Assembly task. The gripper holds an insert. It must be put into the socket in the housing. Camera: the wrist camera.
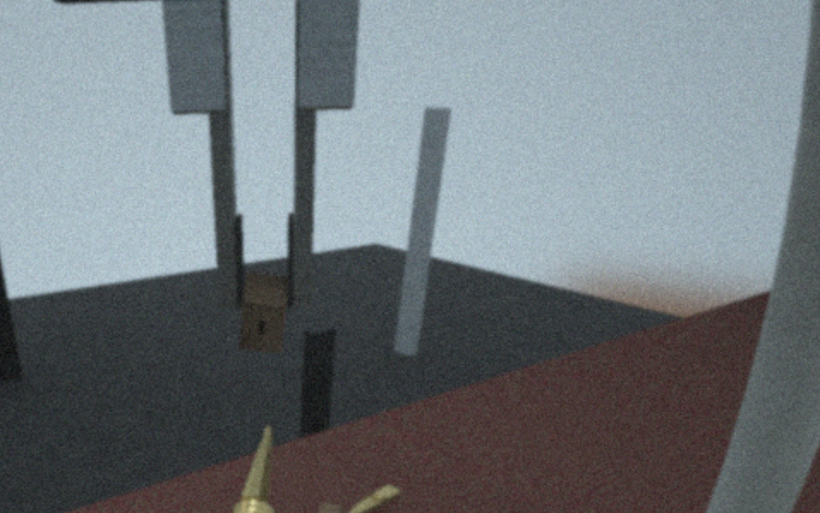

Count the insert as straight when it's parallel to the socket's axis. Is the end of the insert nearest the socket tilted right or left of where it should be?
right
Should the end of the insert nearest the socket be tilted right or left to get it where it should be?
left
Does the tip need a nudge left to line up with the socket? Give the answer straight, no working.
Yes
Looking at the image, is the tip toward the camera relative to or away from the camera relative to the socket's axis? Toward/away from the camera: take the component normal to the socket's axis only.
Away
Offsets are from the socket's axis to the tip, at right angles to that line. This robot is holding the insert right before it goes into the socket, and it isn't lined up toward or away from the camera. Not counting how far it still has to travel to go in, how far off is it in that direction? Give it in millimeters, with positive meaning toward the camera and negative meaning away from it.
-6.2 mm
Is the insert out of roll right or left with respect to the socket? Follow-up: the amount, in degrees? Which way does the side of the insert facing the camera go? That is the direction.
Unclear from this view: somewhere between 38.0° left and 8.0° left. A closer look or another angle would help.
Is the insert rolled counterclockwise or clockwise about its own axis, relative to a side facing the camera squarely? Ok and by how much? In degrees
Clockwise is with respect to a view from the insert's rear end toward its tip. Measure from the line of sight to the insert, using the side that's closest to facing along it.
Can't tell exactly from this view: probably between 10.0° clockwise and 20.0° counterclockwise. A closer look or another angle would help.
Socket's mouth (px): (262, 327)
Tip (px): (269, 432)
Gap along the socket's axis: 53.4 mm
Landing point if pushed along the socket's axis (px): (275, 345)
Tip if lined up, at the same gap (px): (253, 413)
